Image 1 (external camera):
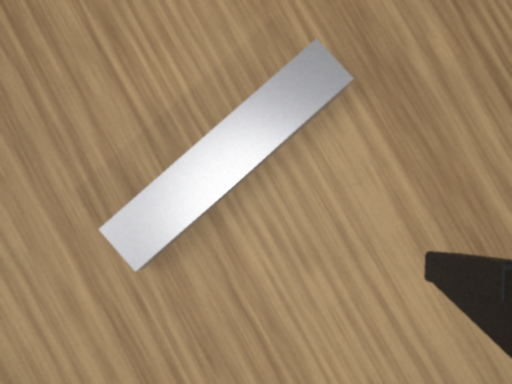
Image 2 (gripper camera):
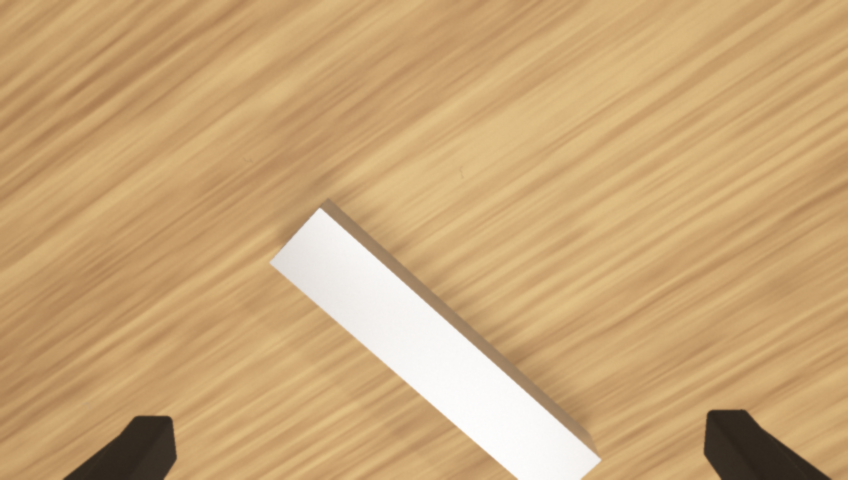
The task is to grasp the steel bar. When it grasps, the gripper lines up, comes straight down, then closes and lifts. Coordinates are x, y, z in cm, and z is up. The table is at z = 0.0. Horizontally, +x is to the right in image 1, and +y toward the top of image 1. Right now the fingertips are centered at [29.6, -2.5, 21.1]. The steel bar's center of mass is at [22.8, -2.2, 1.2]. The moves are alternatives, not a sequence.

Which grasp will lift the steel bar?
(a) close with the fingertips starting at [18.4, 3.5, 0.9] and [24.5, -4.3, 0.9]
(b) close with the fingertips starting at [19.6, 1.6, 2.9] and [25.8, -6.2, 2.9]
(a)

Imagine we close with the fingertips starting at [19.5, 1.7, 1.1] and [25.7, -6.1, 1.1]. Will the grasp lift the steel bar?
Yes.

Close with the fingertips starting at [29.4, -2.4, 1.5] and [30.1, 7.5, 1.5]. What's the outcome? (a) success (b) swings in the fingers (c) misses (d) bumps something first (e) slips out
e
